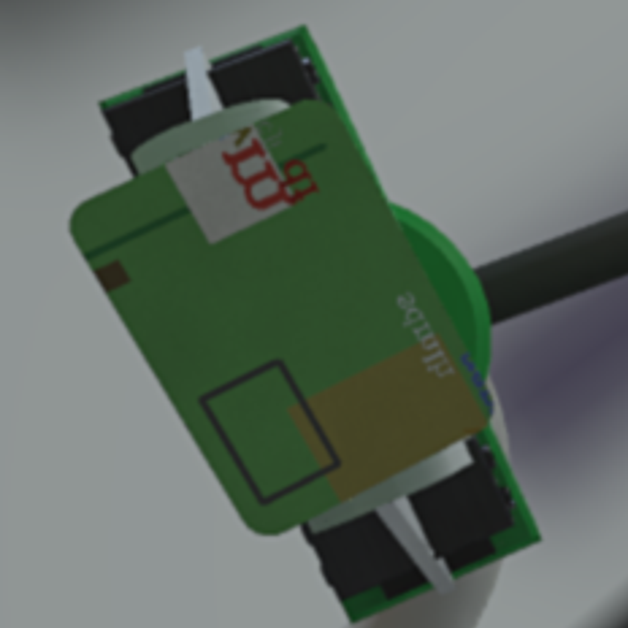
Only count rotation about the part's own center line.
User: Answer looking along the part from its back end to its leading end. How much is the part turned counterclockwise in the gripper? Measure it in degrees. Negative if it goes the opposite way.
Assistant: -4
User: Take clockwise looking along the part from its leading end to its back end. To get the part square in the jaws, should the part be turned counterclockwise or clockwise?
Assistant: clockwise
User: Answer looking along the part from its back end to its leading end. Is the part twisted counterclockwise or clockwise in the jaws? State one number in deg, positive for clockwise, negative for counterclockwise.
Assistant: 4
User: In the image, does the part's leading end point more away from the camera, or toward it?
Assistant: toward
